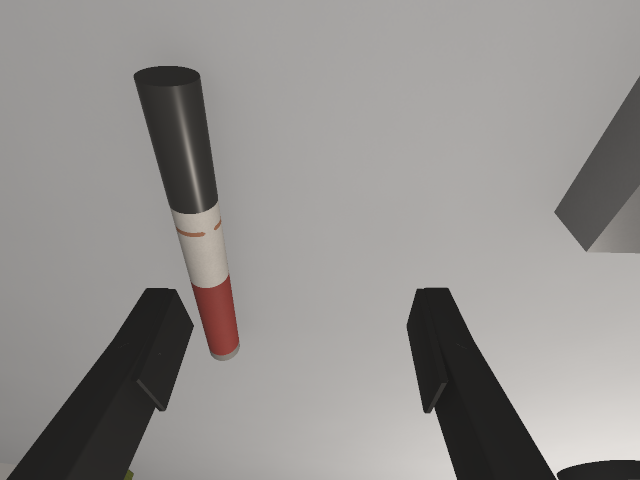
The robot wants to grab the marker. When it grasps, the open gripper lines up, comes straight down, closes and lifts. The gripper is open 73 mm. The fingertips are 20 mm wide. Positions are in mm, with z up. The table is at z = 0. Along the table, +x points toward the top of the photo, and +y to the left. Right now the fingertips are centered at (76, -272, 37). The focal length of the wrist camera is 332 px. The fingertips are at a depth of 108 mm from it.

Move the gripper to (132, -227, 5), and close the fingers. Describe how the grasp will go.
It's held firmly, and lifts cleanly.

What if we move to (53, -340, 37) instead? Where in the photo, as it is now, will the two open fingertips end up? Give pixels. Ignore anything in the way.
(386, 345) and (587, 346)

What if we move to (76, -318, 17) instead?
(328, 265) and (529, 264)

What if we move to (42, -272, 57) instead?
(194, 413) and (403, 414)
